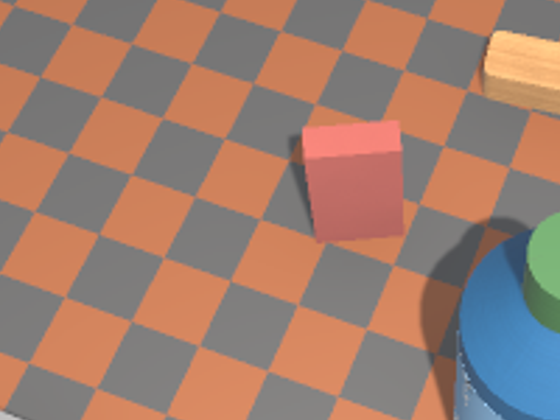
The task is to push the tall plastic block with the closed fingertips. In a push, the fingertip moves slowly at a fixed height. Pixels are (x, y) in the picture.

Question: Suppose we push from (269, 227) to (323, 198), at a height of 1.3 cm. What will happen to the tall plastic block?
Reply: It slides, and turns clockwise by about 10° (seen from above).
